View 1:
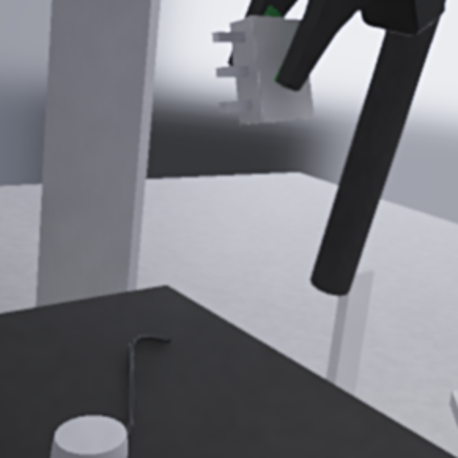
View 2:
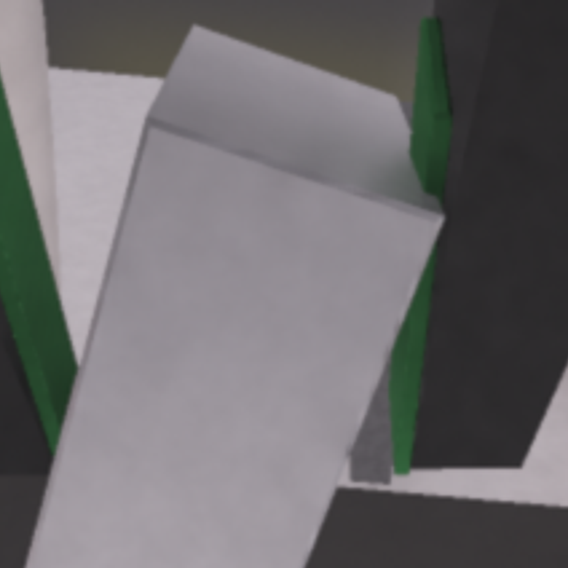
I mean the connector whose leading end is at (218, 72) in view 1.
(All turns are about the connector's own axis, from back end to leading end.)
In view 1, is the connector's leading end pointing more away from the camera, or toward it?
toward
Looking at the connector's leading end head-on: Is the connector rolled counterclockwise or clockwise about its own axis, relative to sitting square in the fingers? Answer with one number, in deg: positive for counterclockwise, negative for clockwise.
+19
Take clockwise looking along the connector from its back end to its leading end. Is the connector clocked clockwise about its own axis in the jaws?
yes
